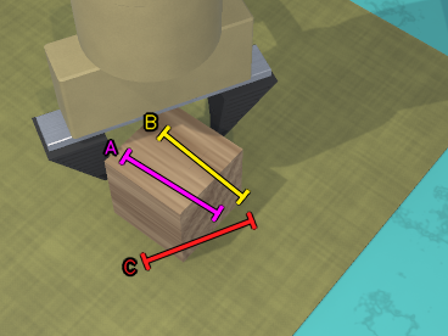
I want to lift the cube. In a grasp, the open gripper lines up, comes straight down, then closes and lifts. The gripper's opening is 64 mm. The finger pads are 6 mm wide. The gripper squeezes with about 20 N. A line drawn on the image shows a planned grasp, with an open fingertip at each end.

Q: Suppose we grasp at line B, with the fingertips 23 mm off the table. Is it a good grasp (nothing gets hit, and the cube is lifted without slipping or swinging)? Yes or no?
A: Yes
